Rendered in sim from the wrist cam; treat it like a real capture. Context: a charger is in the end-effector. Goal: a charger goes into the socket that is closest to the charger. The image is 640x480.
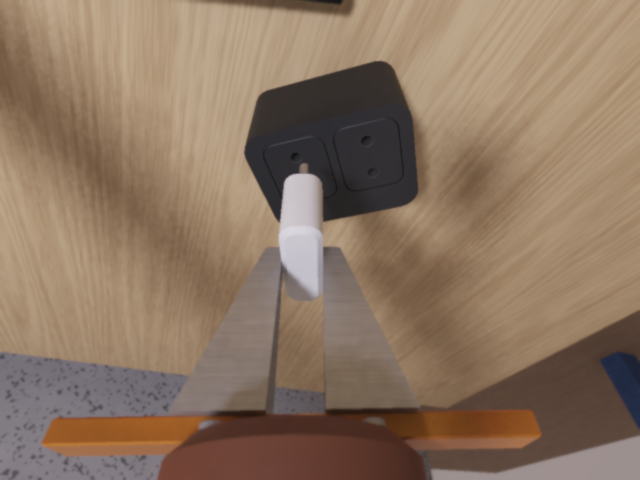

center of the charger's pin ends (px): (305, 184)
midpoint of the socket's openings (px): (301, 173)
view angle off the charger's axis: 38.3°
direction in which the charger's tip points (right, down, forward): [-0.02, -0.73, 0.68]
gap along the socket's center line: 0.0234 m
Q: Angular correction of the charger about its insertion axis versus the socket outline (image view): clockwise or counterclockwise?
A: counterclockwise
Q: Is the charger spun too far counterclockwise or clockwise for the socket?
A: Clockwise
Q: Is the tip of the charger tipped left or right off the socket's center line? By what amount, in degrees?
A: 0.0°
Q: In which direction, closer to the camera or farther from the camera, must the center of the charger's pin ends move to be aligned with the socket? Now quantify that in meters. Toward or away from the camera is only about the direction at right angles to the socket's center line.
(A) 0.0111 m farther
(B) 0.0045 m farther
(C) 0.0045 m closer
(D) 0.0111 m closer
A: A
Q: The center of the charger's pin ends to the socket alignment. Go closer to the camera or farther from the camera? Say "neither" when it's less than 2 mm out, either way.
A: farther
